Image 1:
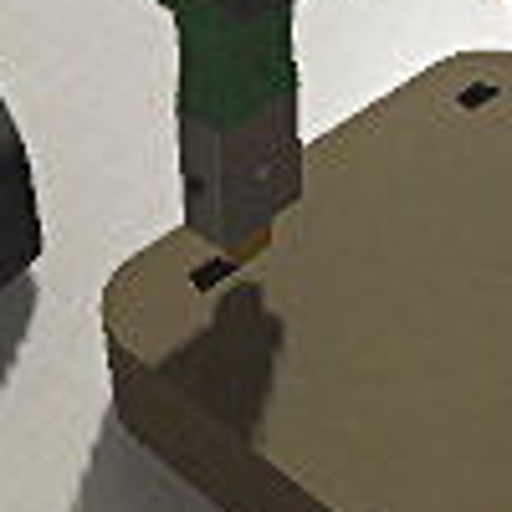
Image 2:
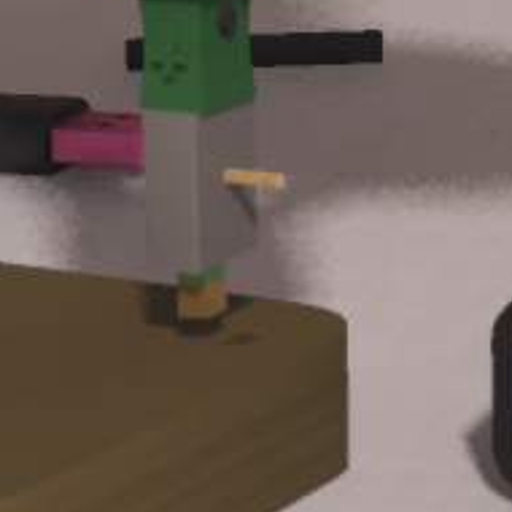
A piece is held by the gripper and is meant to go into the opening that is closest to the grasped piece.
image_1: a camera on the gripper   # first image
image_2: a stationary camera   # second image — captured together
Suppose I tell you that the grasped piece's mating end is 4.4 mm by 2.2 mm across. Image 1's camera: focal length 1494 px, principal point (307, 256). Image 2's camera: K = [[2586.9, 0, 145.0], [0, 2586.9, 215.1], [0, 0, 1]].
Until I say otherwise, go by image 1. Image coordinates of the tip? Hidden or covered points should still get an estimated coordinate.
(245, 251)

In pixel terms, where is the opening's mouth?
(211, 272)

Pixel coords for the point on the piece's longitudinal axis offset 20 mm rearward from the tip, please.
(236, 64)

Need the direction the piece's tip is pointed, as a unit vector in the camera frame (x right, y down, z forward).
[0.01, 0.73, 0.68]

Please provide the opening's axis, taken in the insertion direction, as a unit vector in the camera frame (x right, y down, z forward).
[0.01, 0.73, 0.68]

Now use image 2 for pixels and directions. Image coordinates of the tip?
(204, 312)

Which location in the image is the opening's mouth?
(241, 337)

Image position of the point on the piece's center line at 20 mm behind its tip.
(197, 67)

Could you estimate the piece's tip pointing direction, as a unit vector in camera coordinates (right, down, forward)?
[0.03, 0.97, 0.23]

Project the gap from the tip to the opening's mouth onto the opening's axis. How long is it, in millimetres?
2 mm

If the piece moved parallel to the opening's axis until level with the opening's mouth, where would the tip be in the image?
(205, 341)

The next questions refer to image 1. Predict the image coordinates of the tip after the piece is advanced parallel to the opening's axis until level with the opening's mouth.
(246, 270)

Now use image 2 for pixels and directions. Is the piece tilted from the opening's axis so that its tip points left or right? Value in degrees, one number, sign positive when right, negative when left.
0

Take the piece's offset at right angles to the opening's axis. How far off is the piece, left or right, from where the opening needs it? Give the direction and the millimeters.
3 mm left

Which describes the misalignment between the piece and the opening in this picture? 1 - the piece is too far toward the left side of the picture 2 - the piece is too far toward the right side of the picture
1

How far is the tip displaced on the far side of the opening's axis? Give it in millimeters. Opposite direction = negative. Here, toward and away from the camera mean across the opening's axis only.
-1
